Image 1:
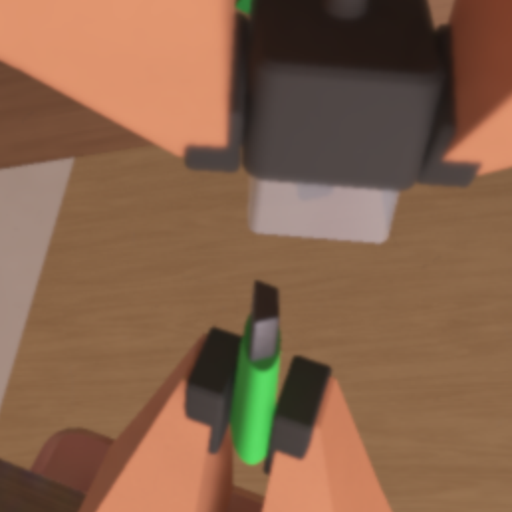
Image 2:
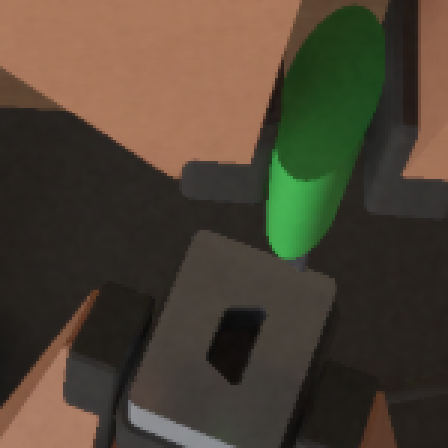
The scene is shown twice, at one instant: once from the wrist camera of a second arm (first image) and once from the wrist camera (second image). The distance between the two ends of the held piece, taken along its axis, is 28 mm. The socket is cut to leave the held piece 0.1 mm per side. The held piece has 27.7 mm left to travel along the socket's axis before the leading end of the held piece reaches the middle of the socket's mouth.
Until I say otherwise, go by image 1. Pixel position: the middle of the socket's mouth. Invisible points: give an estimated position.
[314, 175]

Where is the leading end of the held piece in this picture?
[266, 301]

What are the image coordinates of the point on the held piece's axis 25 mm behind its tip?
[252, 411]

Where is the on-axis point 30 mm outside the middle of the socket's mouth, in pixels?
[286, 336]

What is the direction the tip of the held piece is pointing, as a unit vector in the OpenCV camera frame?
[0.03, -0.81, -0.59]

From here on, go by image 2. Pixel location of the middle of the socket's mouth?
[234, 340]

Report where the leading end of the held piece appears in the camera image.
[299, 224]

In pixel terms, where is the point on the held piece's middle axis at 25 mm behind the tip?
[326, 107]

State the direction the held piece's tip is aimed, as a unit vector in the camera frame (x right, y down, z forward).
[0.07, 0.42, 0.90]

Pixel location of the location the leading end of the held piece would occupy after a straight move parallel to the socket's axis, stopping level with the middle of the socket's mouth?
[273, 318]

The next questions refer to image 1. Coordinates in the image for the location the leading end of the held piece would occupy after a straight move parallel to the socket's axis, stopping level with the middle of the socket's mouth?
[289, 152]

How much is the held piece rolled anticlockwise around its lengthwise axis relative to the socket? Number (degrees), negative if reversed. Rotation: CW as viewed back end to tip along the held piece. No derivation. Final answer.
0

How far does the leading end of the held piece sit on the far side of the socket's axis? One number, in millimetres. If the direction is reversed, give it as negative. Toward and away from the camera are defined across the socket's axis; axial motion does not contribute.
+3.2

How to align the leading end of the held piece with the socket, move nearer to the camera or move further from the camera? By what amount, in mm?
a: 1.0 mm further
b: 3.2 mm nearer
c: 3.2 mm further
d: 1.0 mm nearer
b
